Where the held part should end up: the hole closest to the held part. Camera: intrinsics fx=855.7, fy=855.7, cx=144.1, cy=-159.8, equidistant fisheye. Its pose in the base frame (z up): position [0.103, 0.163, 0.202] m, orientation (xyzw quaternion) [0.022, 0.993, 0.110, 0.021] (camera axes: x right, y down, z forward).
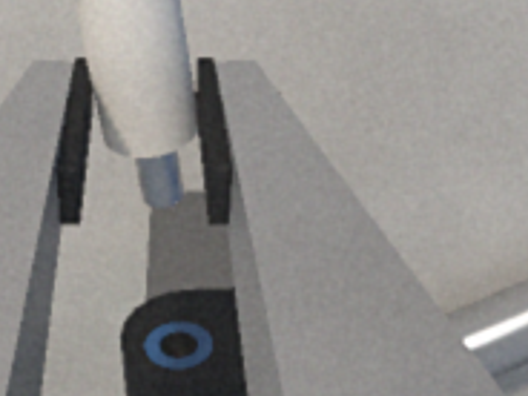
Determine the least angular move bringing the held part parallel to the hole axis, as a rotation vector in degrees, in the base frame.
[0, 0, -6]
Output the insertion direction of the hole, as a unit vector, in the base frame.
[0.00, 1.00, 0.00]
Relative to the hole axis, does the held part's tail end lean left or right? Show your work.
Leading end at [164, 199]
20 mm back along its center line: [139, 68]
If it were straight, that would be at [157, 66]
The difference has a component of 17.9 px left
At about 8.4 px/mm, that's 17.9 / 8.4 = 2.1 mm
Its tail end leans asin(2.1 / 20) = 6° that way, so its leading end points right
Answer: left
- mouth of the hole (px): [178, 344]
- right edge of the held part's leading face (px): [179, 197]
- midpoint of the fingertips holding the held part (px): [144, 82]
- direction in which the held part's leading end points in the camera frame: [0.16, 0.96, 0.22]
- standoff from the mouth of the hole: 27.9 mm
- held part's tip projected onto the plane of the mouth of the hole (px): [171, 345]
